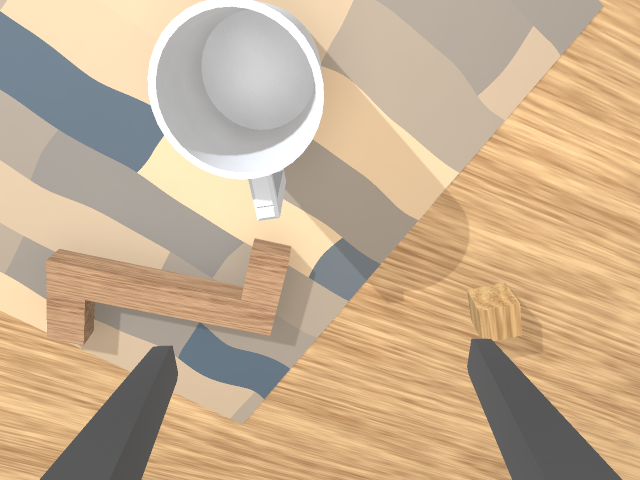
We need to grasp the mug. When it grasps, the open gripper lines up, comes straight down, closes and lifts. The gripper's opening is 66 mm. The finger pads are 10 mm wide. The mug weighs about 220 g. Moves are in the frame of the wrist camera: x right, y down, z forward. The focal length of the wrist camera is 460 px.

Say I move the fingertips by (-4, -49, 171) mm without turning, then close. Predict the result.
It slips out as the fingers close.

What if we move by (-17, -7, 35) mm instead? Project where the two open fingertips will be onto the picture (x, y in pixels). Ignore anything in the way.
(154, 306) and (374, 301)

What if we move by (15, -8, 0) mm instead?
(242, 324) and (536, 317)

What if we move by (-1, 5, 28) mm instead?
(203, 351) and (434, 345)

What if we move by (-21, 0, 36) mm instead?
(142, 328) and (361, 323)
